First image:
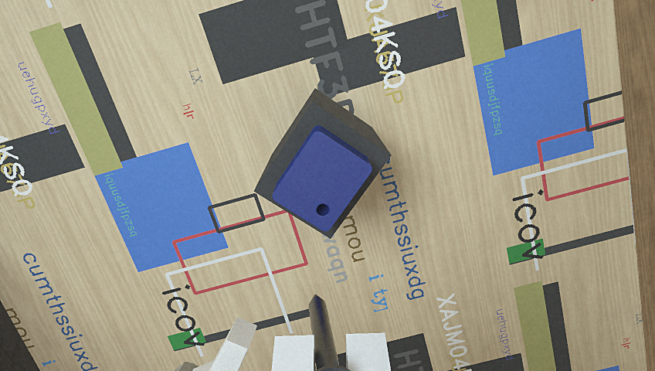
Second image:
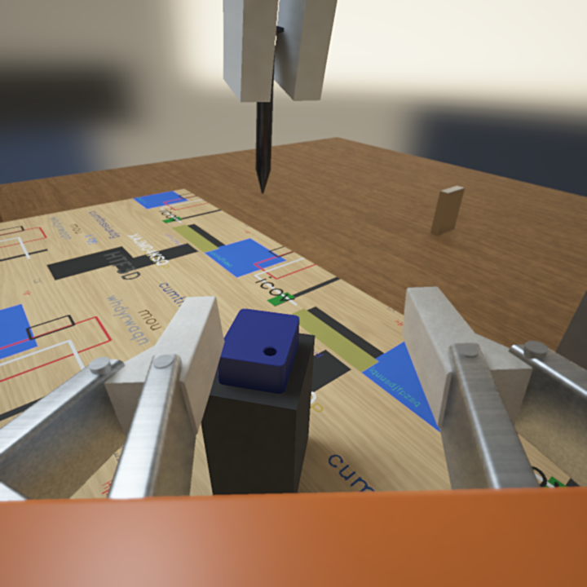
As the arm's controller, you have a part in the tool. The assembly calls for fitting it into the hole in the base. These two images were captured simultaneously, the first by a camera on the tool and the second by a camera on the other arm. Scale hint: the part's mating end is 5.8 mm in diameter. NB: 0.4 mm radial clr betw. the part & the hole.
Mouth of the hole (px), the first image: (322, 210)
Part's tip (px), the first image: (315, 295)
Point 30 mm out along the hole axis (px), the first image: (323, 232)
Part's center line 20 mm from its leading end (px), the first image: (320, 323)
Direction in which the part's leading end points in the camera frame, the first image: [-0.10, -0.18, 0.98]
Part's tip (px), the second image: (262, 193)
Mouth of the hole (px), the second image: (270, 350)
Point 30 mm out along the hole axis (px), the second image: (269, 300)
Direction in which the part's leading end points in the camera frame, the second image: [-0.06, 0.90, 0.43]
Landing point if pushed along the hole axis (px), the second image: (266, 354)
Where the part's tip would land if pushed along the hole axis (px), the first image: (317, 213)

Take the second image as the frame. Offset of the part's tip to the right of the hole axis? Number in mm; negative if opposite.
-2

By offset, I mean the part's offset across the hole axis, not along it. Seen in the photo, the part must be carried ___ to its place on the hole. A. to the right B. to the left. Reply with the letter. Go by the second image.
A

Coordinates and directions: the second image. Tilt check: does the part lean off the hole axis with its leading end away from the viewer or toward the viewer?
Toward

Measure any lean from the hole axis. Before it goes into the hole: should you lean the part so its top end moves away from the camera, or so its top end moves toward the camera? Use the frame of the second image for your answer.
toward

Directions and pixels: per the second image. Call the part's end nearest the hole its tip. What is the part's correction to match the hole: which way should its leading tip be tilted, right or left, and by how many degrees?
Right, 3 degrees

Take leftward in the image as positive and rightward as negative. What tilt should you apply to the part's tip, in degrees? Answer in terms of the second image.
-3°

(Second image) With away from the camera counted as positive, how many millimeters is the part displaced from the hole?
-3 mm

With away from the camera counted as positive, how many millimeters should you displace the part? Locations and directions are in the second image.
3 mm

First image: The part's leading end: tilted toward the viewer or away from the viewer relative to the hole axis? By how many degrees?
6 degrees away
